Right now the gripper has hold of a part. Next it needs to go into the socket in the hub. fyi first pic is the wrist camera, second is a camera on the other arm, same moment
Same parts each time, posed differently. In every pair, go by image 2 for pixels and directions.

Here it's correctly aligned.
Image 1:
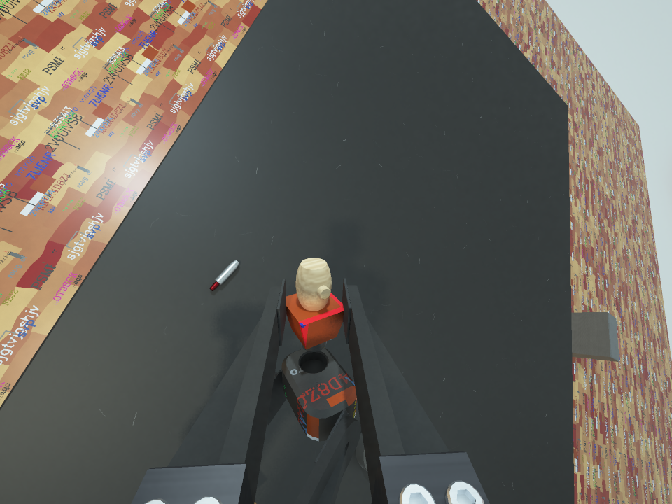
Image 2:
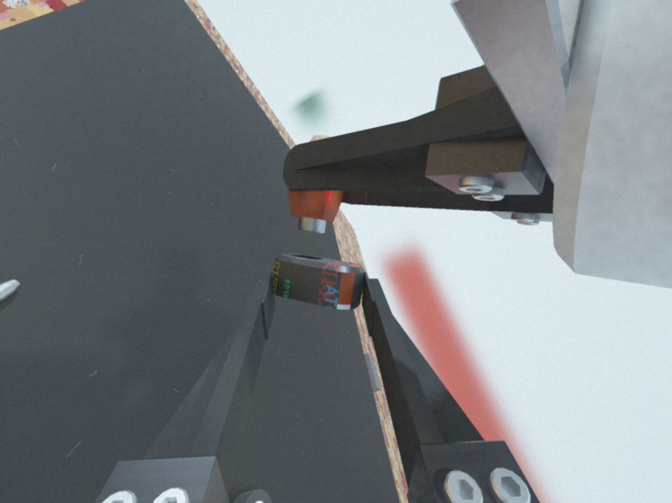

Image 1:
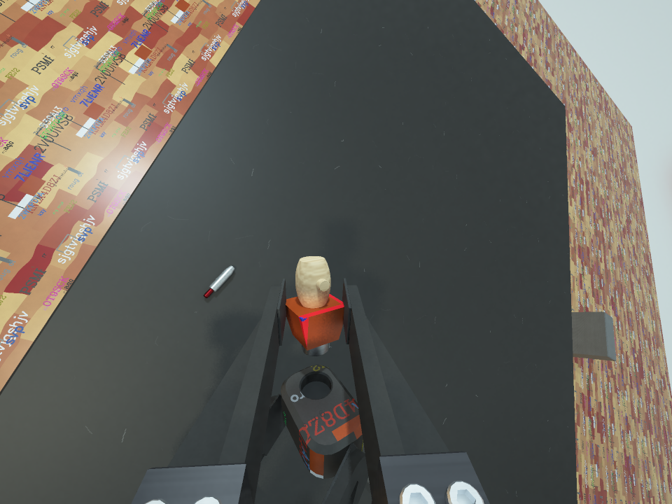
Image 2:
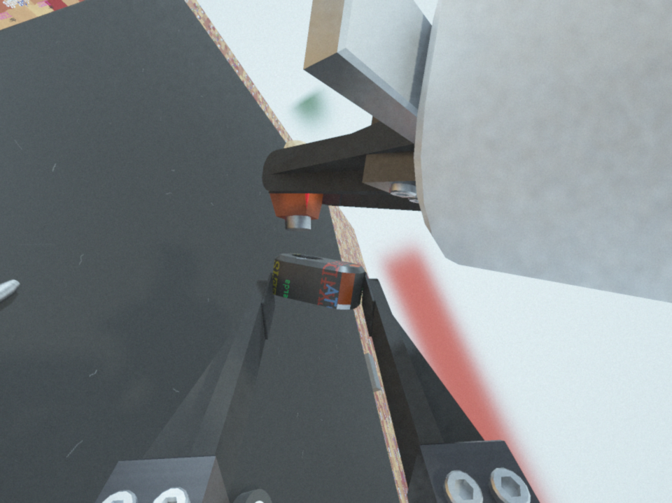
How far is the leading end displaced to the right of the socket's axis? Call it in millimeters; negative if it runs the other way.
-6
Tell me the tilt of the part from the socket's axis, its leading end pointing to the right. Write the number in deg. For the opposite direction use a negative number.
9
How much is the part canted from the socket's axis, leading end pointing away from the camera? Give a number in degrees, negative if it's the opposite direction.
-8
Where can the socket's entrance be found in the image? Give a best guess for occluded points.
[307, 256]
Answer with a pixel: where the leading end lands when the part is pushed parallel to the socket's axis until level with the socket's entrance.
[294, 253]
